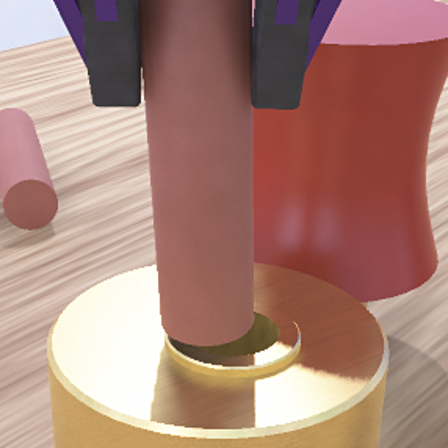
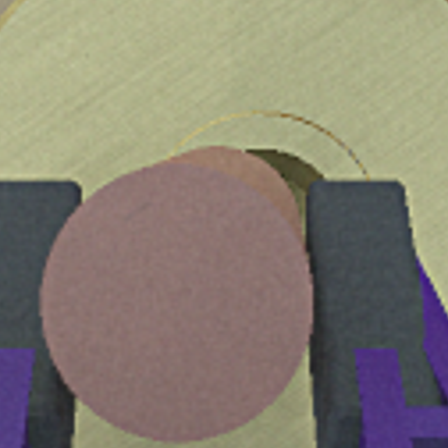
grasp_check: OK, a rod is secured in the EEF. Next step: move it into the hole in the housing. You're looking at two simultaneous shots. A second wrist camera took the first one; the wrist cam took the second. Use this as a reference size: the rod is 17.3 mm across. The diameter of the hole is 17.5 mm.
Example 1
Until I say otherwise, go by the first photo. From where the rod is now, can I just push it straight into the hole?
No. Swing the rod's rear end 2.4° to the right and 5.1° away from the viewer, pivoting on its tip. Shift the rod 5 mm to the right. Then push it straight in.
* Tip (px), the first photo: [207, 318]
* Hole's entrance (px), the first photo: [232, 331]
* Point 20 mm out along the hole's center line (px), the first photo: [235, 233]
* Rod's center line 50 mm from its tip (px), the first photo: [196, 54]
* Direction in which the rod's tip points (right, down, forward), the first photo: [0.02, 0.82, 0.57]
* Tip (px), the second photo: [216, 231]
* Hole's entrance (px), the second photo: [262, 233]
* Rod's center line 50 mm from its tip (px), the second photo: [194, 270]
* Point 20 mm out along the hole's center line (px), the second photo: [269, 227]
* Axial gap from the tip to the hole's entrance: 3 mm
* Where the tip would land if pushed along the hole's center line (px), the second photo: [216, 232]
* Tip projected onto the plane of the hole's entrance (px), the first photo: [207, 330]
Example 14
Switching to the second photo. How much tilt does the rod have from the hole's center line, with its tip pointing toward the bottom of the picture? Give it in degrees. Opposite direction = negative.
-5.0
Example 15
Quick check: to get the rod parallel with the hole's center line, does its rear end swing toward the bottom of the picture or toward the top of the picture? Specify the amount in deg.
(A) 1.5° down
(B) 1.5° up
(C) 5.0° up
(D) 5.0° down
C
